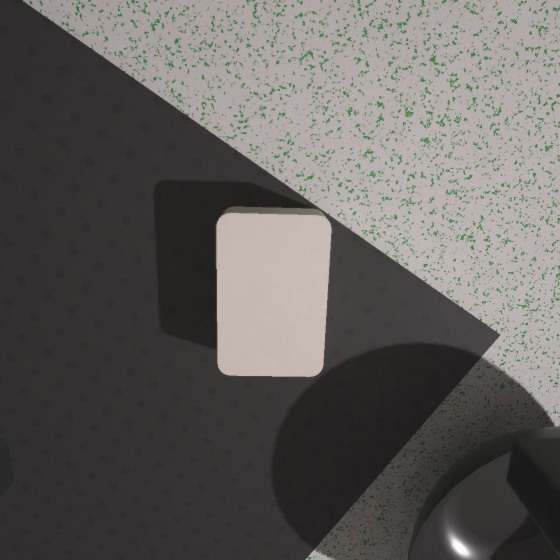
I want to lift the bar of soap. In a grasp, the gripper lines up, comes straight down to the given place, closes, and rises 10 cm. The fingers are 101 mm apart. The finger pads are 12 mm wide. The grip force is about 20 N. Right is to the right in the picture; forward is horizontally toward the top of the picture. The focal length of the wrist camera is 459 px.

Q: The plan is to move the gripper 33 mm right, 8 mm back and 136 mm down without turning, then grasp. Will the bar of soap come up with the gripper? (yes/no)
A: no
